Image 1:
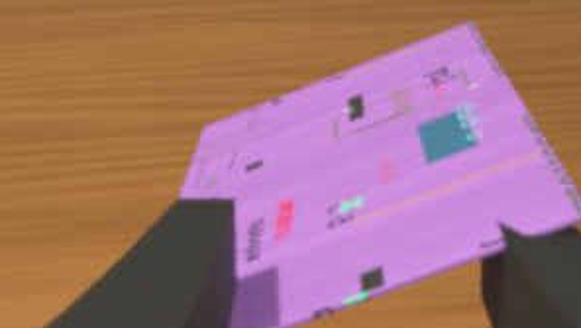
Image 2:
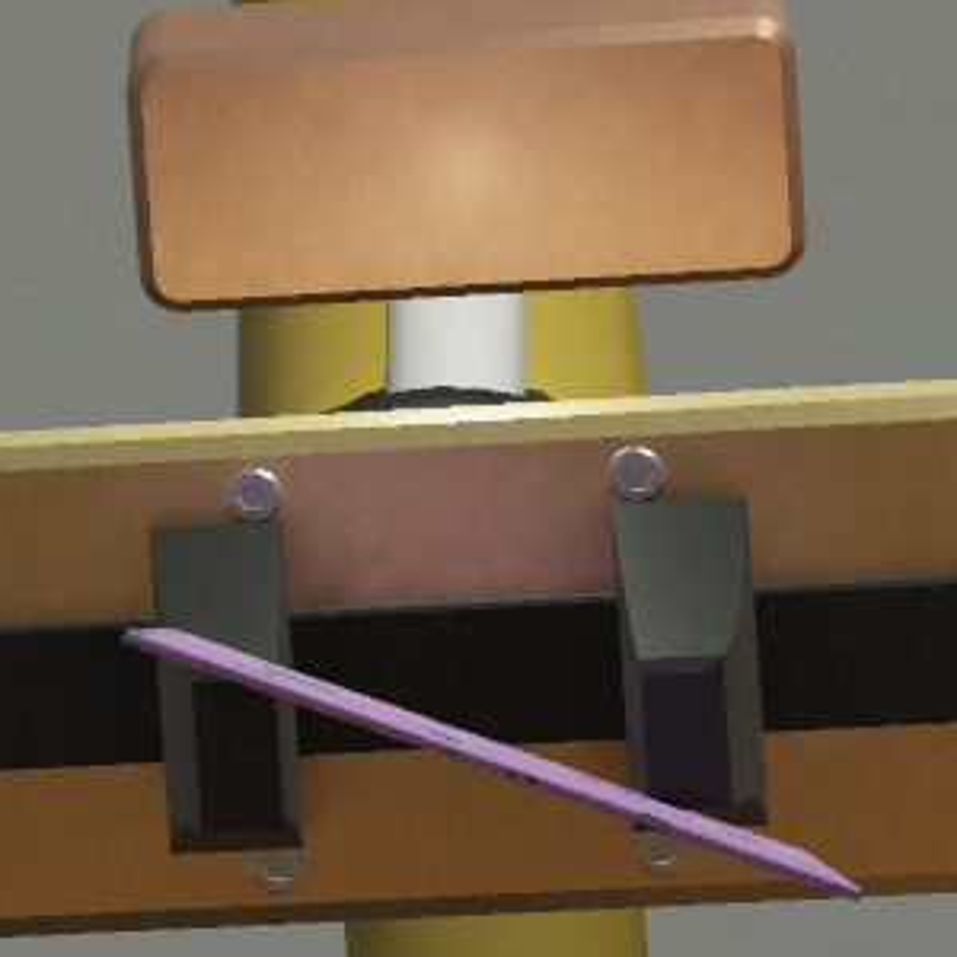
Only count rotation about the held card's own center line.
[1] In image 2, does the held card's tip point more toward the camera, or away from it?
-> toward
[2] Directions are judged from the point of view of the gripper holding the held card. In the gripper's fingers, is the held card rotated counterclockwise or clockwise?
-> counterclockwise
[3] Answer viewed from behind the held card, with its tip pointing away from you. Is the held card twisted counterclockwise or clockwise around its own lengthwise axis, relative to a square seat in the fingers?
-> counterclockwise
